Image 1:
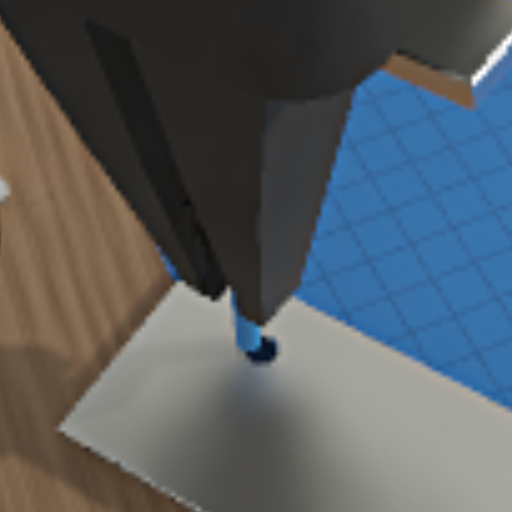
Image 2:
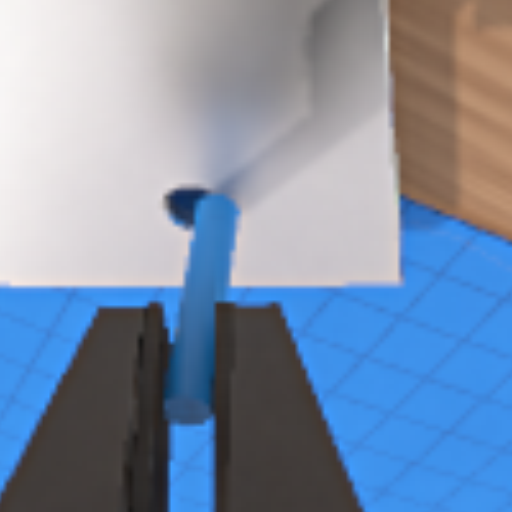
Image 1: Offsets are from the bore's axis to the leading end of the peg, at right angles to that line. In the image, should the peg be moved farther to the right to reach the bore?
Yes
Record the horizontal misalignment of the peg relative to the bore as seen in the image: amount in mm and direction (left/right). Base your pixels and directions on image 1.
2.5 mm left
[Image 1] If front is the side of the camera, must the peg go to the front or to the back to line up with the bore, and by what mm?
To the front, 2.3 mm.
